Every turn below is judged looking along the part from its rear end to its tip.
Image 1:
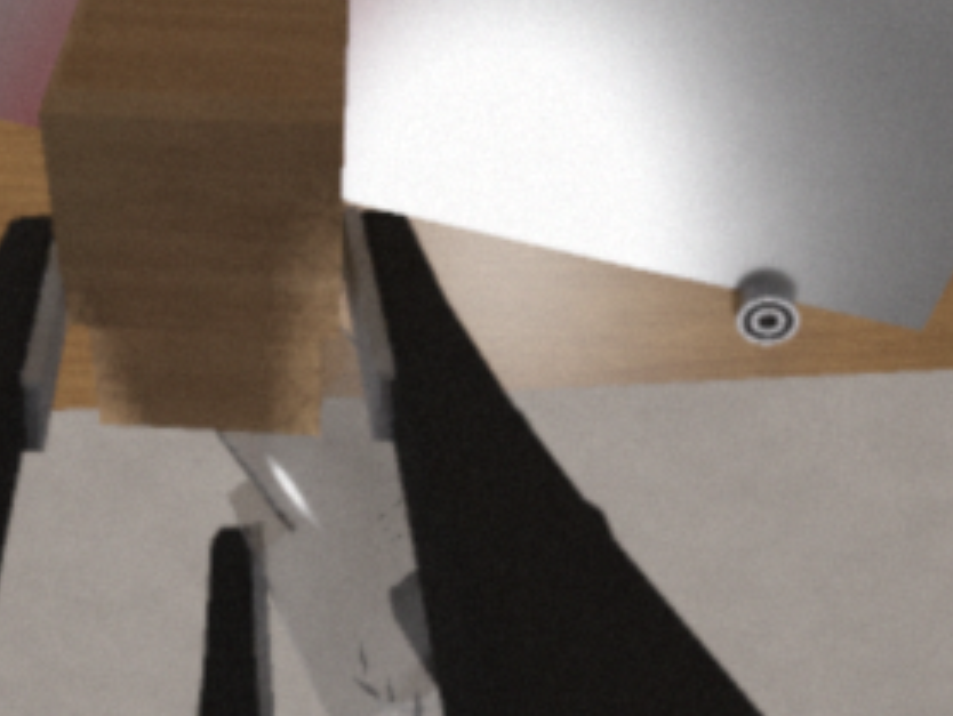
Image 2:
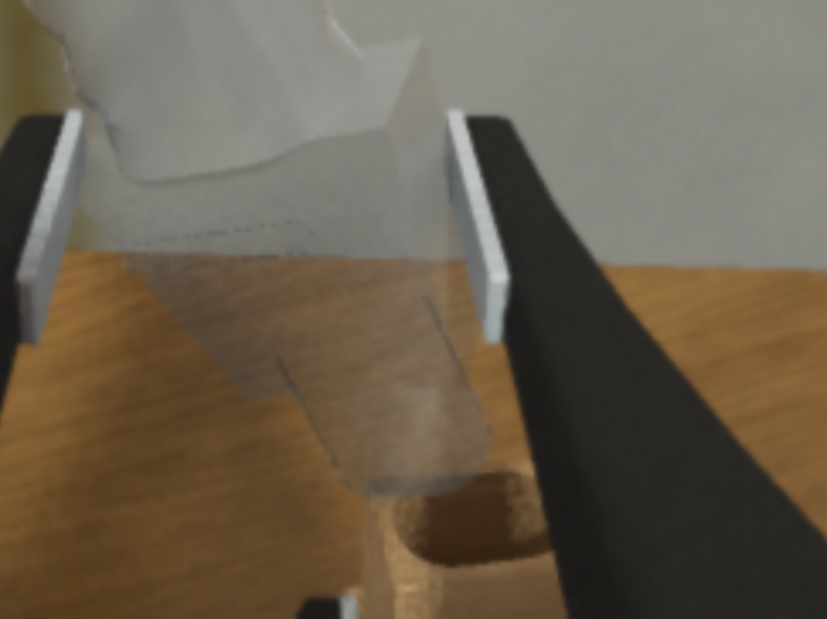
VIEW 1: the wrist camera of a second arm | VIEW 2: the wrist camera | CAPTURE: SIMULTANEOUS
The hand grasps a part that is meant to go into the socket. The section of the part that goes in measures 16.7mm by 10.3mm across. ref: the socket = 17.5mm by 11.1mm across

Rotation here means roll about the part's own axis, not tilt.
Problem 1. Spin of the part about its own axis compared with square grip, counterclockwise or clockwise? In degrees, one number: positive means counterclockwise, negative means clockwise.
-22
